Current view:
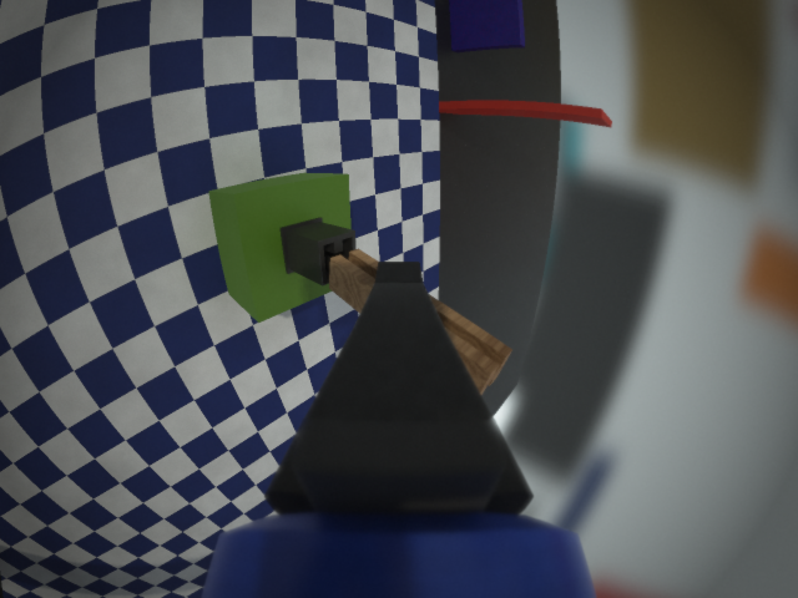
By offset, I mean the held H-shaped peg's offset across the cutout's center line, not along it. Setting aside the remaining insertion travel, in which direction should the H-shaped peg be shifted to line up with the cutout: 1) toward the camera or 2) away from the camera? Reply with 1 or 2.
1
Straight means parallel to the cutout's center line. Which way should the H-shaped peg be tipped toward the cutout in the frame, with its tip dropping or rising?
dropping
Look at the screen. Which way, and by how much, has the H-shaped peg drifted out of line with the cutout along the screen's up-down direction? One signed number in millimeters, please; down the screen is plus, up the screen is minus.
+4 mm
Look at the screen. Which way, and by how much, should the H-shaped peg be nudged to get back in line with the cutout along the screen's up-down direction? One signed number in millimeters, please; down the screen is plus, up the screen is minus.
-4 mm
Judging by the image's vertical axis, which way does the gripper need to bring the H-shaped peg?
Up
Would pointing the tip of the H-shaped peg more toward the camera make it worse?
Yes
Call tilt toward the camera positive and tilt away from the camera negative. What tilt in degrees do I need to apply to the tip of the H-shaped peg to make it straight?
-7°
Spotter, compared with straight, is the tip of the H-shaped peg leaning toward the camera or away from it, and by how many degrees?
Toward the camera, 7°
